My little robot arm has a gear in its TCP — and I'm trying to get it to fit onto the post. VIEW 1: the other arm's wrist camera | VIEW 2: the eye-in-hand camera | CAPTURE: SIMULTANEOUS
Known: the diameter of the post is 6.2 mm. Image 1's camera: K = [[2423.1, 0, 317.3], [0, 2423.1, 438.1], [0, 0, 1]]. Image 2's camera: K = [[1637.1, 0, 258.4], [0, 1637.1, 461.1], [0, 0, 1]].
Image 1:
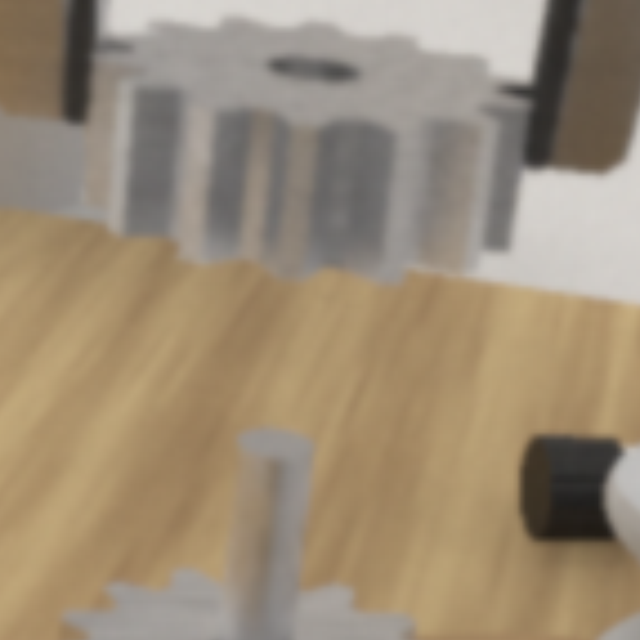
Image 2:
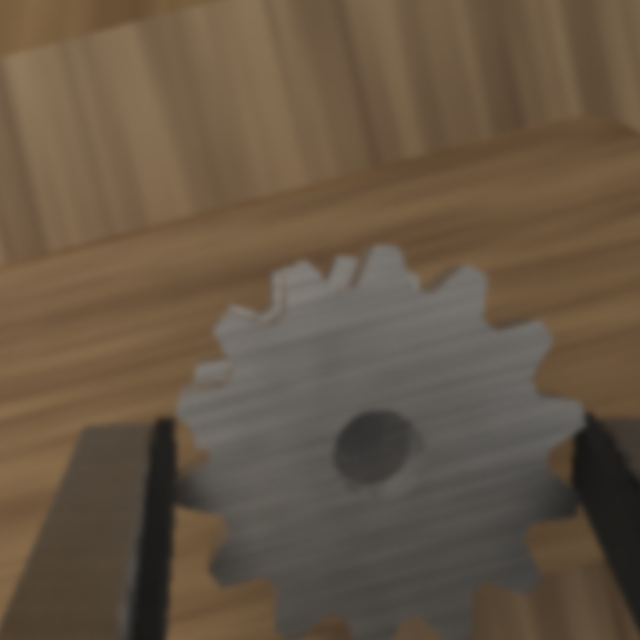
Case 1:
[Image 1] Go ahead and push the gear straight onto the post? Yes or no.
Yes. It's lined up and straight, so guide it straight on.
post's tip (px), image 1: (276,443)
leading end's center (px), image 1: (298,211)
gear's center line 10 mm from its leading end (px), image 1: (312,85)
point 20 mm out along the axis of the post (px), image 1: (301,203)
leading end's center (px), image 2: (368,441)
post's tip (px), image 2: (354,424)
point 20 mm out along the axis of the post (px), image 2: (370,444)
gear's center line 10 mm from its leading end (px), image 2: (378,453)
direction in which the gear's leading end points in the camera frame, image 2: [-0.01, -0.11, 0.99]
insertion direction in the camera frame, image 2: [-0.01, -0.11, 0.99]
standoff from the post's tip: 19.3 mm
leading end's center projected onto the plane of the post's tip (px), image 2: (352,422)
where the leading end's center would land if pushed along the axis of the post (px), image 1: (274,442)
